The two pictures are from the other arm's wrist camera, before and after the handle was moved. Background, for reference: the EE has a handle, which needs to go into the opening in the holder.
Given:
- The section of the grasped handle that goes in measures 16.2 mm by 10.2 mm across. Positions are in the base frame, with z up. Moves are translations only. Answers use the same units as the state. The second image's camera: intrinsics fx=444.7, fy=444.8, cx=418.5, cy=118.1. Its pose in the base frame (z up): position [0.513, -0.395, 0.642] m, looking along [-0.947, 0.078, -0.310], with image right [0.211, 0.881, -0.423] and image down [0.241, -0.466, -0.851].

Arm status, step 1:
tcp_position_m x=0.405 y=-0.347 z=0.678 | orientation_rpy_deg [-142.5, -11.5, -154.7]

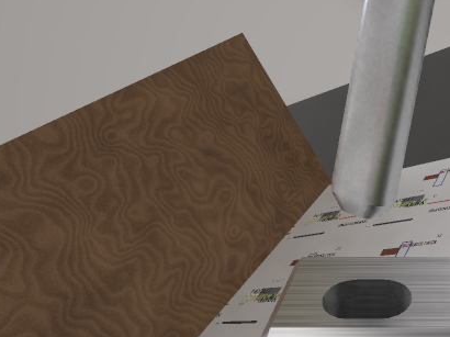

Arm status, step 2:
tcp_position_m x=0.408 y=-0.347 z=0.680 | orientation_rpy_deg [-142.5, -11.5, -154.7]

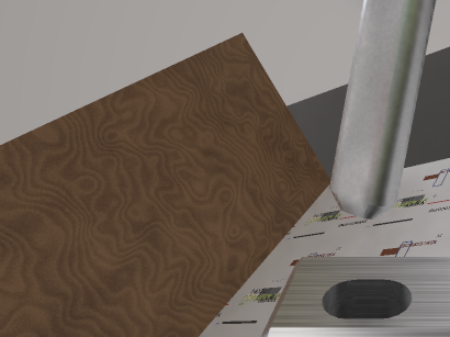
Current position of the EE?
x=0.408 y=-0.347 z=0.680
